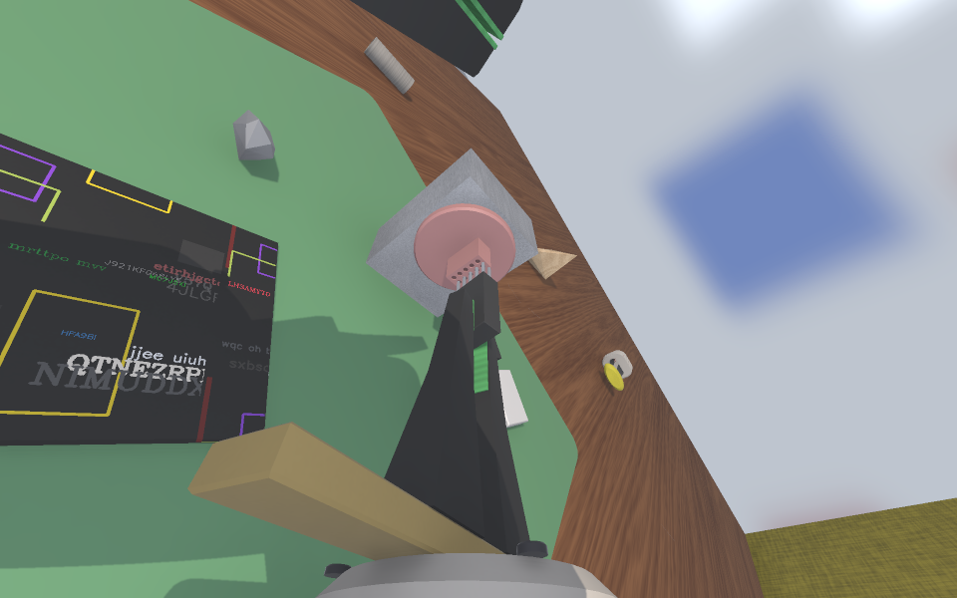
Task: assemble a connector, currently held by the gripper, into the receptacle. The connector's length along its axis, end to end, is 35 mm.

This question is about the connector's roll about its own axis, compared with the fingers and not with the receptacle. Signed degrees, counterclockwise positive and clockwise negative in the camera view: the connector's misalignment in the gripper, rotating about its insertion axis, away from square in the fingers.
20°
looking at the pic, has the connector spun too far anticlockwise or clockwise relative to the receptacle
anticlockwise
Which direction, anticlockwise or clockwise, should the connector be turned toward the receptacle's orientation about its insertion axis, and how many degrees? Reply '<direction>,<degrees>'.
clockwise,4
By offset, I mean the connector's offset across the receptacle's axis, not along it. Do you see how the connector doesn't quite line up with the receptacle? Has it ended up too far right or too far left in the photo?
It's ended up too far right.
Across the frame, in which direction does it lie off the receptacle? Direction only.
right
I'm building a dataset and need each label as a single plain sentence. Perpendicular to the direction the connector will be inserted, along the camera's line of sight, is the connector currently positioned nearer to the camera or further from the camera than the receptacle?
It is positioned nearer to the camera.
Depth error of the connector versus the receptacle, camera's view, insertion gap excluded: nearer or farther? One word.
nearer
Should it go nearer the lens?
No
